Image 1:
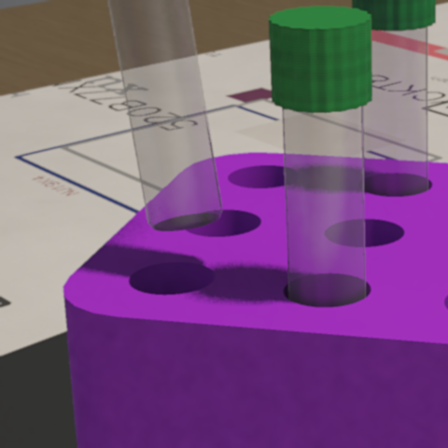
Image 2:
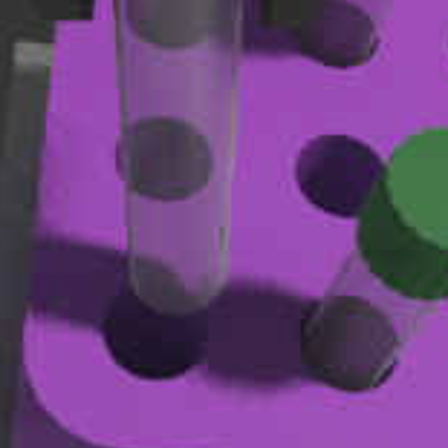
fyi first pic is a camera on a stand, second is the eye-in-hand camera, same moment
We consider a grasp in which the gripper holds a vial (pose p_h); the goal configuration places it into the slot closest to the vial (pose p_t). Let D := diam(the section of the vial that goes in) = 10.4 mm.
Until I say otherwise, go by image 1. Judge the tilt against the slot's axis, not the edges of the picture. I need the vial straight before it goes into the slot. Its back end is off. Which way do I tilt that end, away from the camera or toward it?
Toward the camera.
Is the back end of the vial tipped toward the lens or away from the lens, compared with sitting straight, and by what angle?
Away from the lens, 8°
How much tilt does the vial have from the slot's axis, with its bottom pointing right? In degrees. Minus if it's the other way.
6
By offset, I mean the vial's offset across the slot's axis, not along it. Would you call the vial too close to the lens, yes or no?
No
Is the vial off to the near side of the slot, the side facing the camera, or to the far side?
far
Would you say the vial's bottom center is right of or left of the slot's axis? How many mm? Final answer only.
2.4 mm right
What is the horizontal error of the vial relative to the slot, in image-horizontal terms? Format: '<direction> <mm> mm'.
right 2.4 mm
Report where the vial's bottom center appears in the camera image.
(186, 222)
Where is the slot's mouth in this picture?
(172, 278)
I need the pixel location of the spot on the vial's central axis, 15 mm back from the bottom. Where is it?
(168, 115)
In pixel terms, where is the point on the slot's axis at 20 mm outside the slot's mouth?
(163, 139)
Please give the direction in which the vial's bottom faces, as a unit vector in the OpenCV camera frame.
[0.13, 0.96, 0.24]
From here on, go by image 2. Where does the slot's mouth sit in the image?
(156, 329)
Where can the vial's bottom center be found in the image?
(178, 275)
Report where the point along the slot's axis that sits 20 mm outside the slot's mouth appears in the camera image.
(183, 251)
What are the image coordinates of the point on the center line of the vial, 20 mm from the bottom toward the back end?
(178, 170)
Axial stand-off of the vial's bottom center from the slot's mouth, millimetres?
7.1 mm
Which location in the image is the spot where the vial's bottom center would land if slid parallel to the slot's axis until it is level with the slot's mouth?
(169, 301)
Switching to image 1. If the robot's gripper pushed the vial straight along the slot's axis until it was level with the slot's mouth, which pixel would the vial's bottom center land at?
(189, 269)
